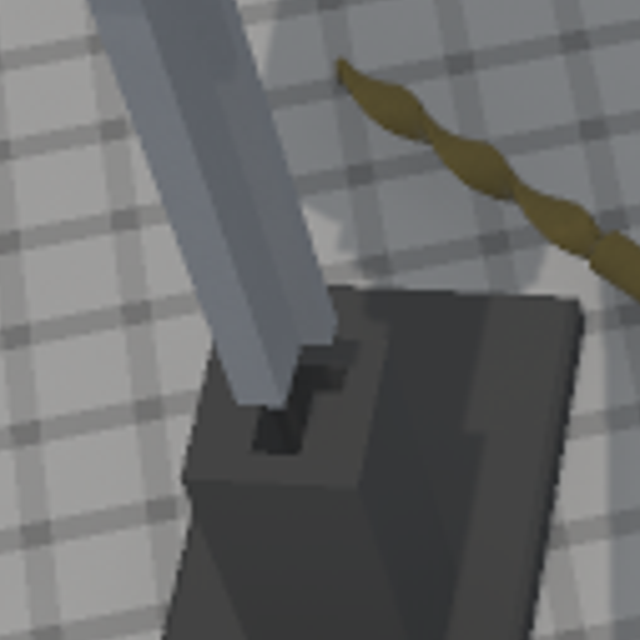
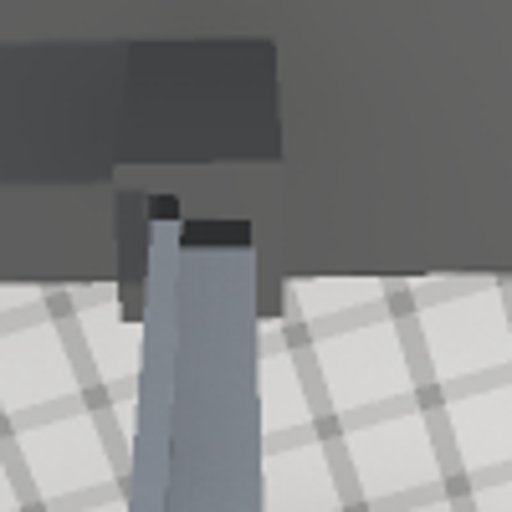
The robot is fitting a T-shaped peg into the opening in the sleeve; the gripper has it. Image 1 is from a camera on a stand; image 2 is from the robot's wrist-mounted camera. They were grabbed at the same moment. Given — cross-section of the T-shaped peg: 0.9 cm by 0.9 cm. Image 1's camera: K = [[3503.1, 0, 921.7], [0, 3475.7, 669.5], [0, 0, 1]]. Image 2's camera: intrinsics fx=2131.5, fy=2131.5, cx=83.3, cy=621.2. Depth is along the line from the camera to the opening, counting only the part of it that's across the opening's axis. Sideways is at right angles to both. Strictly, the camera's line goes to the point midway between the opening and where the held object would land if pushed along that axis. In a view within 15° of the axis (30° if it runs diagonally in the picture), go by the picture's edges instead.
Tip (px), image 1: [272, 361]
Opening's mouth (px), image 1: [285, 408]
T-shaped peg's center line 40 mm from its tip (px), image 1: [161, 41]
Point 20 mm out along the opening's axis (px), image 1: [234, 266]
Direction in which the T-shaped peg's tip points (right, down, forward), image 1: [0.04, 0.50, 0.86]
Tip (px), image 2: [202, 268]
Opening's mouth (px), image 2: [199, 243]
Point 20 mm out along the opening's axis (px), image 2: [197, 332]
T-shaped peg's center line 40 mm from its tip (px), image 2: [197, 482]
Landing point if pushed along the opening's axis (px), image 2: [203, 237]
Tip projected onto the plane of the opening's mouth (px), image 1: [290, 412]
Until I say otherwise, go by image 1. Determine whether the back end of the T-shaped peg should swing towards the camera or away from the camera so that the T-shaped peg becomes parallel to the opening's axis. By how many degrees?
0 degrees
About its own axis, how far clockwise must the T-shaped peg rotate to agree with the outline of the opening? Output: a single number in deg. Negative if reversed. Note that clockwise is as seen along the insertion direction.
-2
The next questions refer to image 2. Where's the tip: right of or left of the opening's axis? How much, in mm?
Right, 0.3 mm
